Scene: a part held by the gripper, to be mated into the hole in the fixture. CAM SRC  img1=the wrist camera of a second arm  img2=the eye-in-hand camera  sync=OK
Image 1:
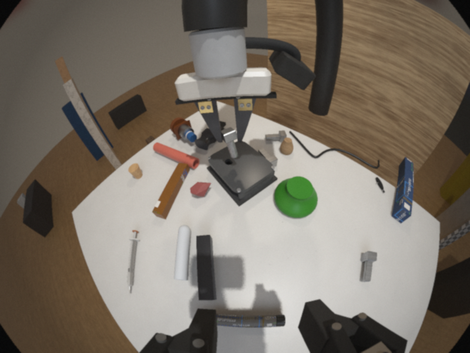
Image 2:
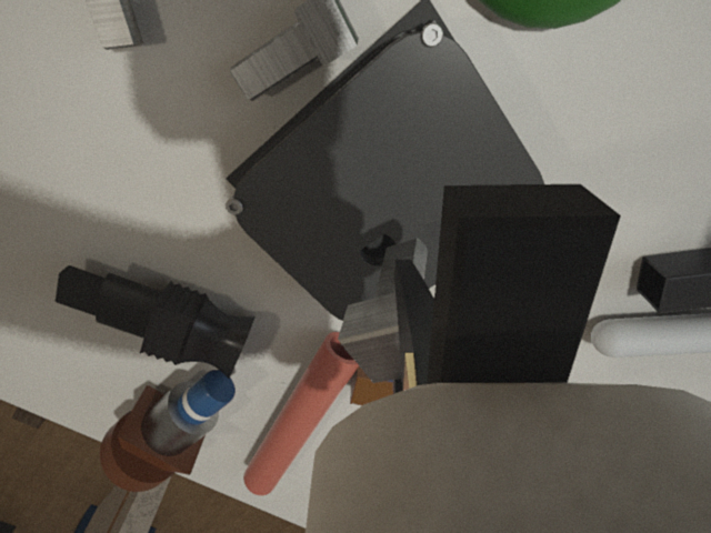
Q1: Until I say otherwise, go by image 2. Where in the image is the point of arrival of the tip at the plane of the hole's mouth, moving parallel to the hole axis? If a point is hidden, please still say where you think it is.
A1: (401, 221)

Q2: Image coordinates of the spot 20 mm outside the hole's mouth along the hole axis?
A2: (379, 277)

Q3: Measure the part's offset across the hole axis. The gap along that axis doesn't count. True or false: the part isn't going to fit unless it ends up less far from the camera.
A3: False

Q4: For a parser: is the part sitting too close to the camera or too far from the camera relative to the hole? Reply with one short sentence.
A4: It is too close to the camera.

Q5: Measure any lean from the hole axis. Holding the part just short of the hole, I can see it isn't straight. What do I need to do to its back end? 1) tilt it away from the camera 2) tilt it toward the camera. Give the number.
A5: 2

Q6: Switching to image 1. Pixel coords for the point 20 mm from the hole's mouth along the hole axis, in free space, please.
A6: (227, 153)

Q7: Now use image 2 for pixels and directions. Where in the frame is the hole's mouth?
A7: (378, 250)

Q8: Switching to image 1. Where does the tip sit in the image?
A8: (234, 155)

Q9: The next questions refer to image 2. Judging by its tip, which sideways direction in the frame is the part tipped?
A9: Right

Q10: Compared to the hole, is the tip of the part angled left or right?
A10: Right.

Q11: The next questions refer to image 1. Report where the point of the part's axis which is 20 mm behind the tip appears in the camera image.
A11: (231, 145)

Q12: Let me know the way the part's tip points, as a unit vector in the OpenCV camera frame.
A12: [0.24, 0.74, 0.63]

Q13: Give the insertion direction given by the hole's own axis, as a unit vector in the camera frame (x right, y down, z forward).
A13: [0.07, 0.62, 0.78]

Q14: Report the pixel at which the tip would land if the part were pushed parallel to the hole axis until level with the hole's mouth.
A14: (235, 165)

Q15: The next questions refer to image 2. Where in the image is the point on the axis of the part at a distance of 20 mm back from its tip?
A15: (399, 291)

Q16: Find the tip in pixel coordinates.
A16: (407, 249)

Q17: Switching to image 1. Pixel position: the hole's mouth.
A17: (228, 161)

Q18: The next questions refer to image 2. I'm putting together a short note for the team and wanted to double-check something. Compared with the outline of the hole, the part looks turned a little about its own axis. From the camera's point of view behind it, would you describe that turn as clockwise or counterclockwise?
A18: Clockwise

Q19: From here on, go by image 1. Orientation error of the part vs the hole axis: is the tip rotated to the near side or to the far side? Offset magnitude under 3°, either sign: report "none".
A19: Near side

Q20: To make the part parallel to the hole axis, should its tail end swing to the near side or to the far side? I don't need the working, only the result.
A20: Near side
